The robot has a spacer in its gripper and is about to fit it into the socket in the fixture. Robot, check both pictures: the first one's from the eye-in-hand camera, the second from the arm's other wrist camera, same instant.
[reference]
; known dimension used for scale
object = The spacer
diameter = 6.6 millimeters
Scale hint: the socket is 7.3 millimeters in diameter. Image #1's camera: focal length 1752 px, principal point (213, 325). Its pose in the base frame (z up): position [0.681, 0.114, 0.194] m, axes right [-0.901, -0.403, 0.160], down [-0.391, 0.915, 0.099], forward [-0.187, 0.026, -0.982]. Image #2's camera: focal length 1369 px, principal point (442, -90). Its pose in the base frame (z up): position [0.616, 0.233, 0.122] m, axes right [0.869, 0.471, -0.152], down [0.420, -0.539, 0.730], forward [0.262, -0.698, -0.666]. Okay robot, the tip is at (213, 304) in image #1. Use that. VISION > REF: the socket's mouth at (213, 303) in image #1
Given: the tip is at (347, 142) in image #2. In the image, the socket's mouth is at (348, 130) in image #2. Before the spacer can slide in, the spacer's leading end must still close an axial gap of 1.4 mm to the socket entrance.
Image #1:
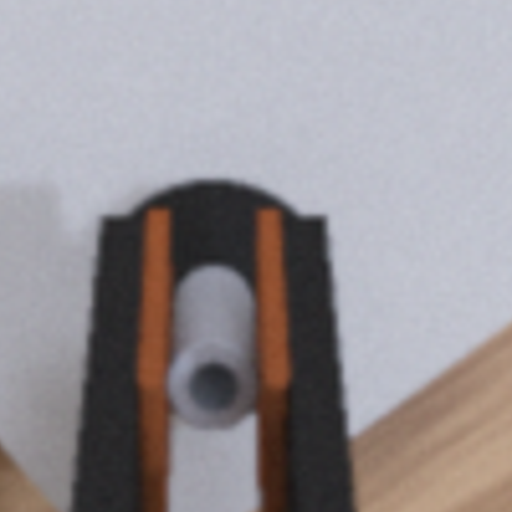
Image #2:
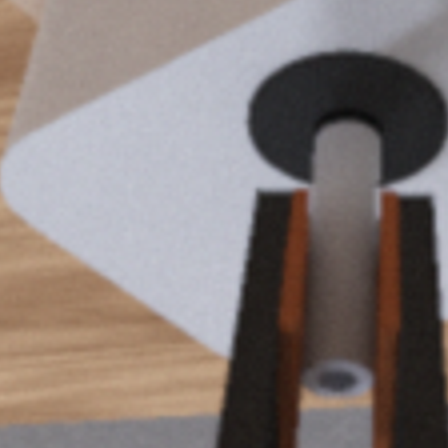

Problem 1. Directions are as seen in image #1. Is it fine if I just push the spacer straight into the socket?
Yes. It's lined up and straight, so push it straight in.
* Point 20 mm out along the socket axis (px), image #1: (213, 360)
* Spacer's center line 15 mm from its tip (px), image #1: (213, 346)
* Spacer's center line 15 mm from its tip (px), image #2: (342, 266)
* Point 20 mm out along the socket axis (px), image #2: (341, 298)
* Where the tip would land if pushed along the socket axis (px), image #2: (348, 132)
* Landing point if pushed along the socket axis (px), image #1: (213, 301)
